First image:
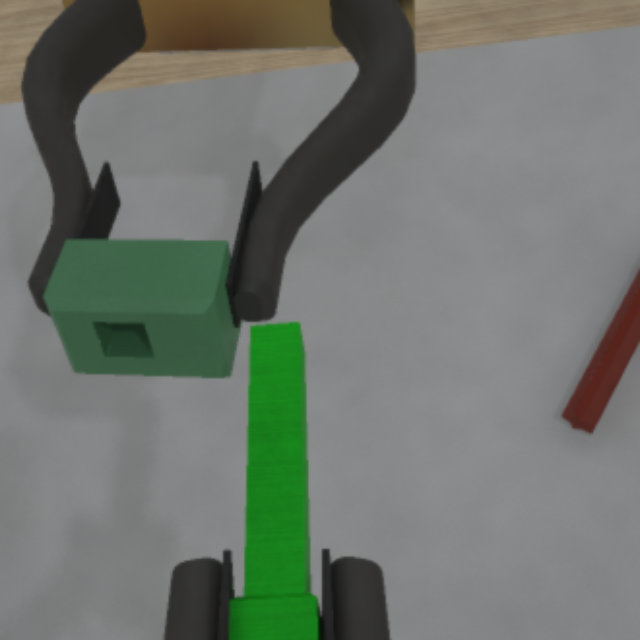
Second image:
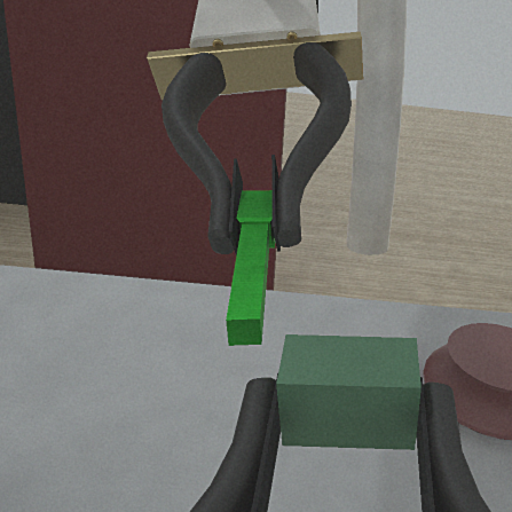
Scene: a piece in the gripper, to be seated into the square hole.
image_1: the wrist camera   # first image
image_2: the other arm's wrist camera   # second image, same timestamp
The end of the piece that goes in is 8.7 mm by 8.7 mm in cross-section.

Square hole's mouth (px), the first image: (123, 340)
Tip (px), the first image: (278, 339)
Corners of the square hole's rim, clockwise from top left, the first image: (92, 322), (143, 323), (154, 358), (105, 357)
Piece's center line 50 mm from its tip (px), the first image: (278, 614)
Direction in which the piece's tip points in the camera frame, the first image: [0.01, -0.75, 0.66]
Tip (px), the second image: (244, 332)
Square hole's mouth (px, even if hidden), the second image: (360, 359)
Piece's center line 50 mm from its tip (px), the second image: (256, 233)
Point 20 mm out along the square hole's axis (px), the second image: (361, 307)
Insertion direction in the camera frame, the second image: [-0.03, 0.52, -0.85]
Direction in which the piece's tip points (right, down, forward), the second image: [0.09, 0.48, -0.87]
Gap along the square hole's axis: 3.1 mm
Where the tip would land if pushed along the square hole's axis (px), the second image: (241, 341)
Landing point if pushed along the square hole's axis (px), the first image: (280, 326)
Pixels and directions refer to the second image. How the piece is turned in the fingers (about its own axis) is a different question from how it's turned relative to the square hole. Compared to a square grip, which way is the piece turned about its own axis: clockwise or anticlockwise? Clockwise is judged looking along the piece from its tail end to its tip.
Anticlockwise
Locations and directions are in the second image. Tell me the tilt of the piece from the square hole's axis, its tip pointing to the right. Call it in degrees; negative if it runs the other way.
6
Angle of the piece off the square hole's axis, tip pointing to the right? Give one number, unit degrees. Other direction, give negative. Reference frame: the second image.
6
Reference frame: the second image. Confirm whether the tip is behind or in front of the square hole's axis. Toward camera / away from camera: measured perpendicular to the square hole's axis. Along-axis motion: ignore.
In front
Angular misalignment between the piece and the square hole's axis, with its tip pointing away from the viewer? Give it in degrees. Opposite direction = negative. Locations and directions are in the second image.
-4
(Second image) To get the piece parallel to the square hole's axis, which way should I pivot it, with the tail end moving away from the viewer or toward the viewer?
Toward
